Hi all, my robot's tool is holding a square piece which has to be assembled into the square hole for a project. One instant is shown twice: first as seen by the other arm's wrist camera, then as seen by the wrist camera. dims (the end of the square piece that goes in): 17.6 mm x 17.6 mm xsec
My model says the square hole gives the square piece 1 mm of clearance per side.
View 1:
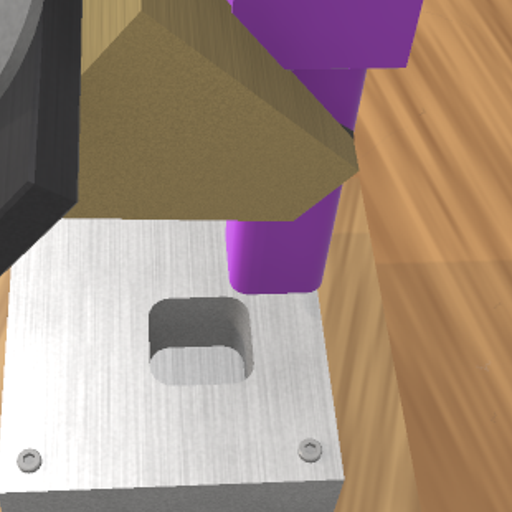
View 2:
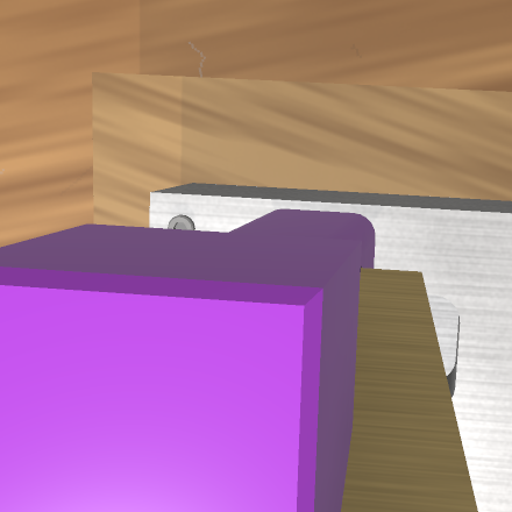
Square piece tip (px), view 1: [273, 255]
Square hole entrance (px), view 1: [200, 339]
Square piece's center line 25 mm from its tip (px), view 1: [285, 169]
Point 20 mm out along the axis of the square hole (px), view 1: [203, 279]
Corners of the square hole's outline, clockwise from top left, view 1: [147, 298], [247, 296], [256, 383], [150, 386]
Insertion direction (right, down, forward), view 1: [-0.03, 0.59, 0.81]
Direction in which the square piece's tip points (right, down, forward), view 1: [-0.03, 0.59, 0.81]
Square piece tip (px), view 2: [316, 268]
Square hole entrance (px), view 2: [398, 351]
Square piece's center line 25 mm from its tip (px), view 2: [287, 297]
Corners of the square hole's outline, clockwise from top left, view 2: [341, 288], [461, 296], [453, 412], [336, 403]
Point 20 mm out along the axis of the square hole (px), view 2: [389, 383]
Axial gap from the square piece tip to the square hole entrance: 9.0 mm
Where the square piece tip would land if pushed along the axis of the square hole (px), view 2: [324, 260]
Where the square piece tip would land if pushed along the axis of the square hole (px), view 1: [269, 282]
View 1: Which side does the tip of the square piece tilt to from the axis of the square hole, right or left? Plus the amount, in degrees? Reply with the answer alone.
0°
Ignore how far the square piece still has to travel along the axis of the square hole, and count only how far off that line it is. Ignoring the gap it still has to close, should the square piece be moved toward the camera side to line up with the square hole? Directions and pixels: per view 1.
Yes
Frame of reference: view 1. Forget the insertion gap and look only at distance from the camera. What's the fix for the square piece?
Move it toward the camera.
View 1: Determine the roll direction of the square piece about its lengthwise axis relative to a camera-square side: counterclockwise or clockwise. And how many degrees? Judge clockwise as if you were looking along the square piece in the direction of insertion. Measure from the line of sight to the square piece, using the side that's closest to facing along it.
12° counterclockwise
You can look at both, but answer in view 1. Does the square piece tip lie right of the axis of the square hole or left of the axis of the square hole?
Right
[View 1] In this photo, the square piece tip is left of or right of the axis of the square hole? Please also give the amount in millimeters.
12.2 mm right
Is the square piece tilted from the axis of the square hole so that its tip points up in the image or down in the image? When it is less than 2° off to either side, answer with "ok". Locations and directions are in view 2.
ok
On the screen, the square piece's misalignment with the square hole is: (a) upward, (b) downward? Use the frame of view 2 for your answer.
(a) upward
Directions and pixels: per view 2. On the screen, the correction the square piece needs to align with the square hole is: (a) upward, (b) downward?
(b) downward
